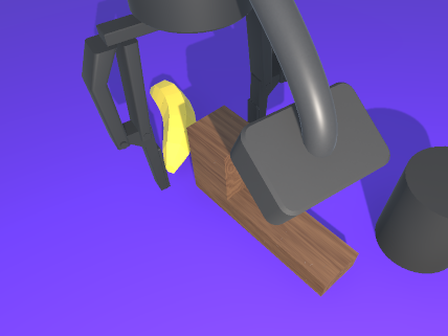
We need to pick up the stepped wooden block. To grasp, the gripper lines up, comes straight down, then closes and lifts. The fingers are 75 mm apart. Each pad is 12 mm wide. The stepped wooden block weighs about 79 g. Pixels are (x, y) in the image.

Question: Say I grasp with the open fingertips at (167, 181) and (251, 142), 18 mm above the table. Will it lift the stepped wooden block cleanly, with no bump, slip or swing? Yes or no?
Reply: Yes
